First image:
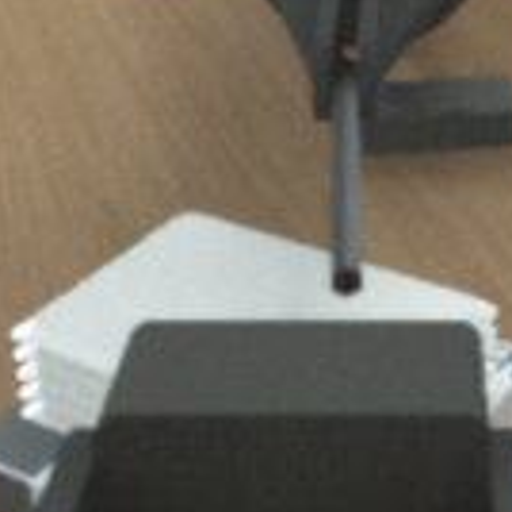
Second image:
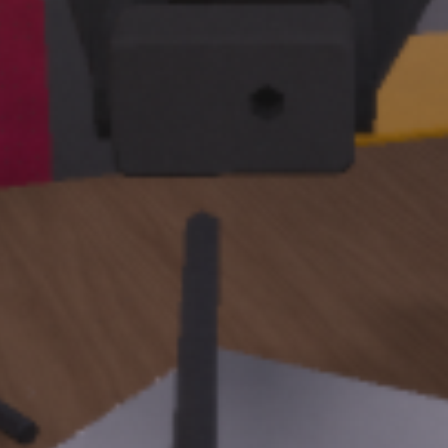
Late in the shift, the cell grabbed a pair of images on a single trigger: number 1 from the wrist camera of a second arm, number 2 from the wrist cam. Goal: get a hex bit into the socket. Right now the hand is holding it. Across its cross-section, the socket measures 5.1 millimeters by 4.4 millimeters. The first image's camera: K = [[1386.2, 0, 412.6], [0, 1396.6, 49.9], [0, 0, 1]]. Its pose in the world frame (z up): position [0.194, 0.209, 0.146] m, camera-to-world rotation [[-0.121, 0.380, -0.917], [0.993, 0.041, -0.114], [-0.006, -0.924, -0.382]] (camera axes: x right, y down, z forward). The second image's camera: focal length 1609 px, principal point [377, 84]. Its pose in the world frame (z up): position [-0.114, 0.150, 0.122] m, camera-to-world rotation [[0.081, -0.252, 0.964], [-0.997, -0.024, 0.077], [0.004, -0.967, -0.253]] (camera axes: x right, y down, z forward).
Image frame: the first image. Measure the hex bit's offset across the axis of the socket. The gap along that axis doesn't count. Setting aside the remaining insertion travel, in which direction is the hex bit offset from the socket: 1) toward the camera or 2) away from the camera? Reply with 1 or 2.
2
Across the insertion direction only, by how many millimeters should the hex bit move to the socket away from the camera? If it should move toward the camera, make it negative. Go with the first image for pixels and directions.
-3.2 mm
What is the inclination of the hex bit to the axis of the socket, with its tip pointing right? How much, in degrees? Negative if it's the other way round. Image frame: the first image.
3
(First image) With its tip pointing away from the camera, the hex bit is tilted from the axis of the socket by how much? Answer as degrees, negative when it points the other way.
-1
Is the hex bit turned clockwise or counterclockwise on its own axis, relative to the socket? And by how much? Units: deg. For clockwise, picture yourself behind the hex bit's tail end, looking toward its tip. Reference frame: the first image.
0°
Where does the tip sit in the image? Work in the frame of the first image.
[346, 283]
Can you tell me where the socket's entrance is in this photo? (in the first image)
[258, 401]
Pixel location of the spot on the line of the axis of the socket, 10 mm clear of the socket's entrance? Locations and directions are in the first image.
[269, 344]
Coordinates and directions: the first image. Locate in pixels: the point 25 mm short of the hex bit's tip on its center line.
[345, 195]
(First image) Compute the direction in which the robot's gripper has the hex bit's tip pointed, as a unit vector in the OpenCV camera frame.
[0.05, 0.31, -0.95]
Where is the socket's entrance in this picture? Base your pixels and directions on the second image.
[267, 103]
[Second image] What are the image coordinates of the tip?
[202, 226]
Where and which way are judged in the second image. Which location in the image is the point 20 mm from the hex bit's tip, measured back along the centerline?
[199, 306]
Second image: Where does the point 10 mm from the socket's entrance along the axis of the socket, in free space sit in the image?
[265, 129]
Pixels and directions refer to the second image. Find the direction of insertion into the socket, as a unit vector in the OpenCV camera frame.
[-0.04, -0.31, 0.95]
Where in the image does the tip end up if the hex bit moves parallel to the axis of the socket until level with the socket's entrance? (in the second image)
[217, 134]
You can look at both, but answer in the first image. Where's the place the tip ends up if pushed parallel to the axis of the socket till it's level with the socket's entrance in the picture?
[331, 440]
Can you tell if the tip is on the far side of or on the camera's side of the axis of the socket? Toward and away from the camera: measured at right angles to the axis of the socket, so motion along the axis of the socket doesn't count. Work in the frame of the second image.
far side
